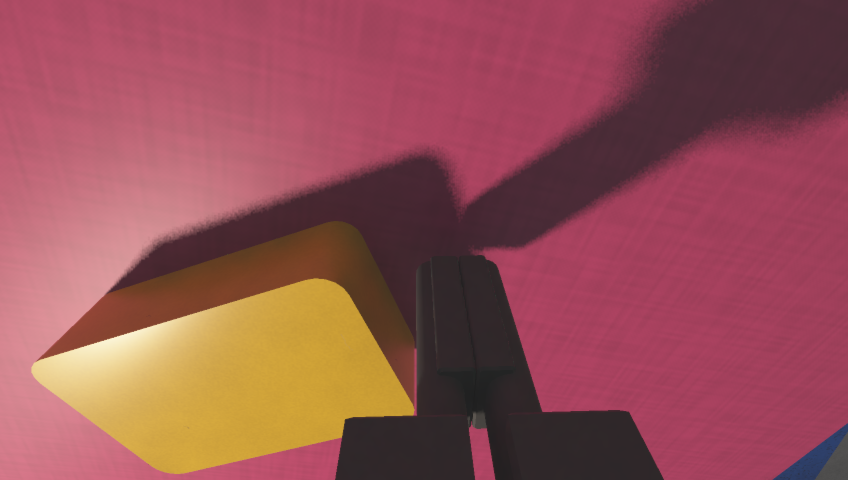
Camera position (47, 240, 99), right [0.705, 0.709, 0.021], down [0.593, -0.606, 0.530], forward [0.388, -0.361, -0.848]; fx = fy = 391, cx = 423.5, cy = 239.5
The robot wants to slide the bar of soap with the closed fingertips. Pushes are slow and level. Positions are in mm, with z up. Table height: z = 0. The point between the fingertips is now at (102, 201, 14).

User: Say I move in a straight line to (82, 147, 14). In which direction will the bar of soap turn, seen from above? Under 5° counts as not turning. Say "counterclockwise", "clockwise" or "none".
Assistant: none
